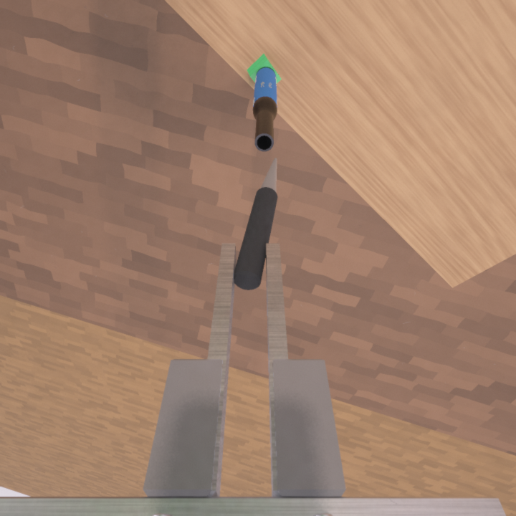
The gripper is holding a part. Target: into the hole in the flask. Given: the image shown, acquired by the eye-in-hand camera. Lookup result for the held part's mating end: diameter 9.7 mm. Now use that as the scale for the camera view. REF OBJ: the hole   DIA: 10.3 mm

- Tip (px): x=275, y=159
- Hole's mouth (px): x=264, y=142
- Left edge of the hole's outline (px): x=256, y=142
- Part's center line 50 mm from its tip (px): x=263, y=208
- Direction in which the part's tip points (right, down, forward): [0.16, -0.71, 0.69]
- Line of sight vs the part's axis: 30°
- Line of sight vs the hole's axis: 26°
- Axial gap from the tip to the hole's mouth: 30.6 mm
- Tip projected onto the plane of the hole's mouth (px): x=274, y=136
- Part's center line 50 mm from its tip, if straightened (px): x=276, y=209
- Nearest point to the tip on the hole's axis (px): x=263, y=165
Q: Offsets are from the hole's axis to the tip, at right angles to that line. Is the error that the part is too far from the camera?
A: No
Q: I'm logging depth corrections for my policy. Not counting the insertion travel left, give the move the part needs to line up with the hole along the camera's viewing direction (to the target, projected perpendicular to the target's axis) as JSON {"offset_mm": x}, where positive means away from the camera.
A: {"offset_mm": 4.3}
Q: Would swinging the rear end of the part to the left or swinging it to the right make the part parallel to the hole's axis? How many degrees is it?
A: Right, 8°
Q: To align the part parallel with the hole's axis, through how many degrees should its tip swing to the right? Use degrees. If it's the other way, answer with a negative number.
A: -8
